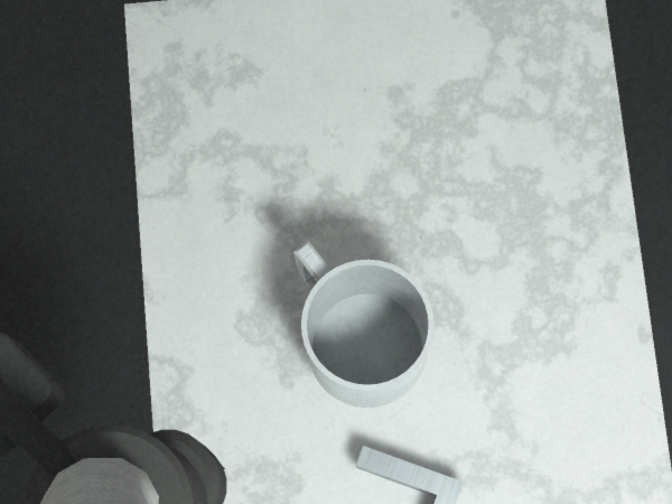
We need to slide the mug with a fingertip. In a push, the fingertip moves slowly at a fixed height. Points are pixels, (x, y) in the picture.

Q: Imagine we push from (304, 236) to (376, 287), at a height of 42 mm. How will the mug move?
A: It slides, and turns clockwise by about 10° (seen from above).
